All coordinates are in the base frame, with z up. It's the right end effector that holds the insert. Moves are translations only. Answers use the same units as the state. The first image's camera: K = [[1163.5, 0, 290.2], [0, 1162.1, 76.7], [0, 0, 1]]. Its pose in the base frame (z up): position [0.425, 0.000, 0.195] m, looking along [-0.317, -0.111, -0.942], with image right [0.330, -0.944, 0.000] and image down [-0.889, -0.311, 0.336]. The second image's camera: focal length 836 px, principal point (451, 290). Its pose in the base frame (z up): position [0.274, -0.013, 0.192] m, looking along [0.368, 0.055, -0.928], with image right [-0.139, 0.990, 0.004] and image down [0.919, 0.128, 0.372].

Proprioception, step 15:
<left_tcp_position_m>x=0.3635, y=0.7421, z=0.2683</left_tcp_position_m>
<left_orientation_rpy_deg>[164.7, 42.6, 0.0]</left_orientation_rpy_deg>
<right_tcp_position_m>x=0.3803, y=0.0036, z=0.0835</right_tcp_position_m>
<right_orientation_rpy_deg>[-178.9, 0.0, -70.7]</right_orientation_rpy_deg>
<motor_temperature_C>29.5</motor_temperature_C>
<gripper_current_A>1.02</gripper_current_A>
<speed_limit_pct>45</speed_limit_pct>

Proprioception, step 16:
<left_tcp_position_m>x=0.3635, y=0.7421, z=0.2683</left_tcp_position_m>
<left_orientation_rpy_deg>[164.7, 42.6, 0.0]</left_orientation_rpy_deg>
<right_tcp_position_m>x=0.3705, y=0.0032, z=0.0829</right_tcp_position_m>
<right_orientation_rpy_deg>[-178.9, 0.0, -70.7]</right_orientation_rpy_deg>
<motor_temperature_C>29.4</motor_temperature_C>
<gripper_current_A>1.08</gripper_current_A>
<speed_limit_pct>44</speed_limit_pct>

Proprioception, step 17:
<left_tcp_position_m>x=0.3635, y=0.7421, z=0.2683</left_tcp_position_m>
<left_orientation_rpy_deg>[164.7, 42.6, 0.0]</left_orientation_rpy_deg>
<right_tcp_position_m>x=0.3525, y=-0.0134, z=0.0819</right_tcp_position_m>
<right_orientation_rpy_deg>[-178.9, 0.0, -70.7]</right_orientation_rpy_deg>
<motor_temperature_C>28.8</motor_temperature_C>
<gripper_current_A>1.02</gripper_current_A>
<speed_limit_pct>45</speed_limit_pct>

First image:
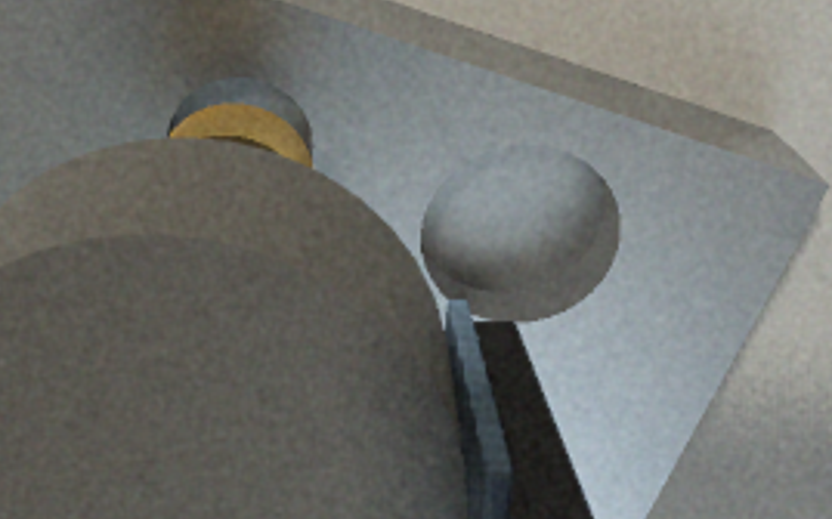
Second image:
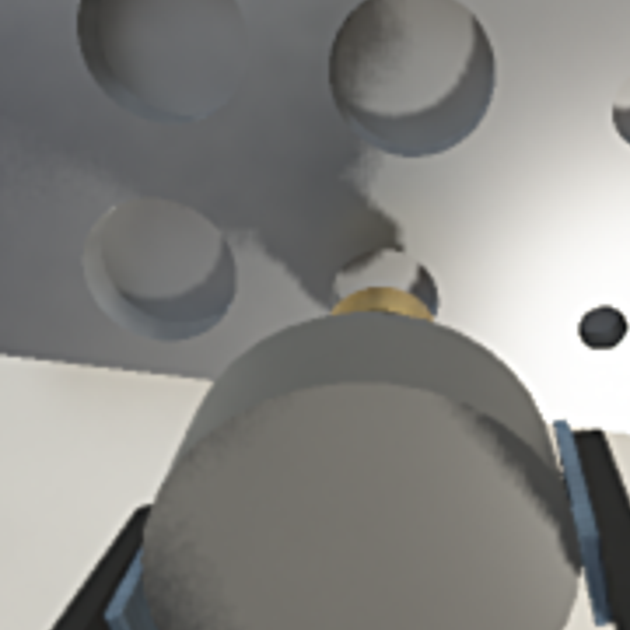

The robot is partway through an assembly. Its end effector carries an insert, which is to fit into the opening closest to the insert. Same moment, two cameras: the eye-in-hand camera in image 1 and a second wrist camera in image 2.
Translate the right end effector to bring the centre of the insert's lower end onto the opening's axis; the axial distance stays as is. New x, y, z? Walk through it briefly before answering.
Now at x=0.3525, y=-0.0134, z=0.0819
Move by x=-0.0020, y=-0.0005, z=0.0000
x: 0.3525 - 0.0020 = 0.3505
y: -0.0134 - 0.0005 = -0.0139
z: 0.0819 + 0.0000 = 0.0819
So: x=0.3505, y=-0.0139, z=0.0819
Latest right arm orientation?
[-178.9, 0.0, -70.7]
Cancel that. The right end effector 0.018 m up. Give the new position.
x=0.3525, y=-0.0134, z=0.0999
